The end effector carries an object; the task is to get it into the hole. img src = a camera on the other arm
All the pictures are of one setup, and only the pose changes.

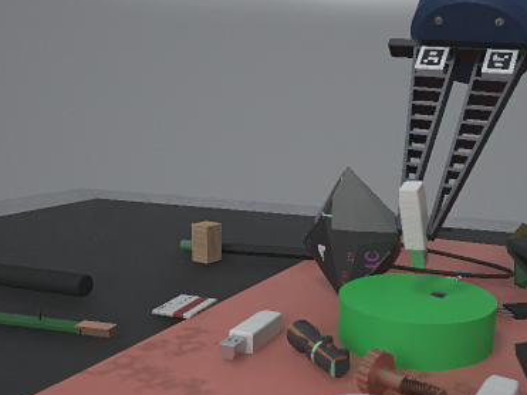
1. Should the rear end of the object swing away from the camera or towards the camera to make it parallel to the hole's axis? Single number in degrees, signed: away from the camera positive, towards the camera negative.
16

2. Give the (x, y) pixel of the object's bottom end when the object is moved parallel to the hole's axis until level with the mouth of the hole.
x=418, y=291

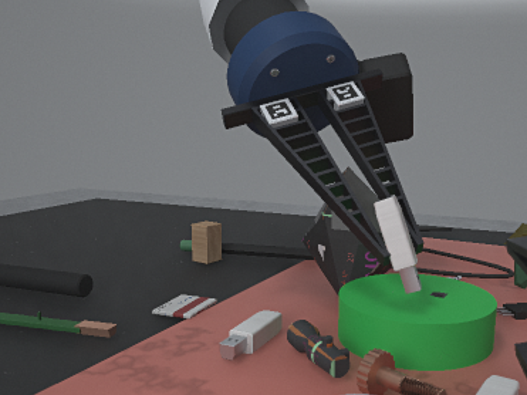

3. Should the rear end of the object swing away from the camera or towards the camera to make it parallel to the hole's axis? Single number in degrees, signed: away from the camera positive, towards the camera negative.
-6

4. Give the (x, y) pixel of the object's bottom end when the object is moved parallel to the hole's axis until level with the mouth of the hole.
x=413, y=312

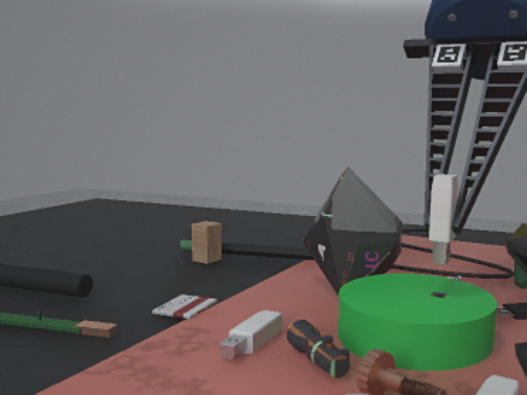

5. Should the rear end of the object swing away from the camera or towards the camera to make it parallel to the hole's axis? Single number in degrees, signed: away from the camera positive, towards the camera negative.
0

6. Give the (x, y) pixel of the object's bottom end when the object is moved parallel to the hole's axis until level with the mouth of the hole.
x=438, y=294

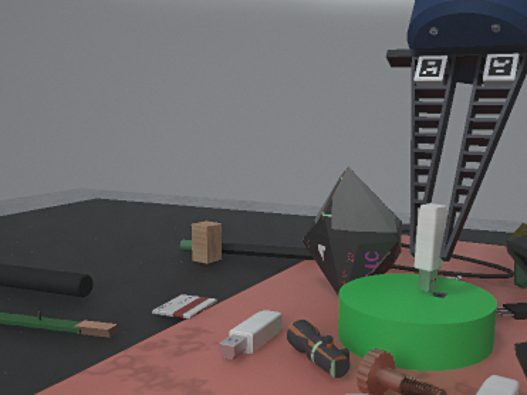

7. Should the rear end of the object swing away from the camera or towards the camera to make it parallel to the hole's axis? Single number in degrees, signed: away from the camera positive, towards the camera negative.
0

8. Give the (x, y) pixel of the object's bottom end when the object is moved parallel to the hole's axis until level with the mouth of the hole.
x=426, y=292

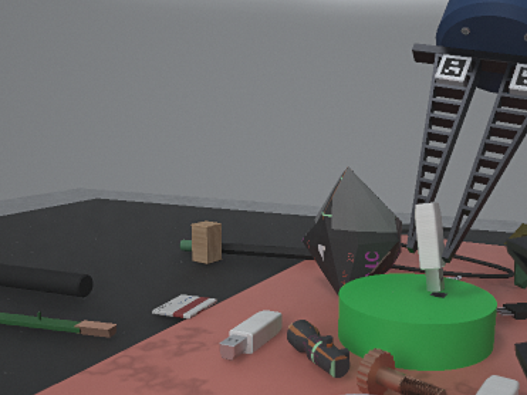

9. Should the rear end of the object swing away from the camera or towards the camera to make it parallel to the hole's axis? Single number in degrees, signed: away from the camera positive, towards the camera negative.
-7

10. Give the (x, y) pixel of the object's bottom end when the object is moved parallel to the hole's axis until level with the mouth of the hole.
x=435, y=297
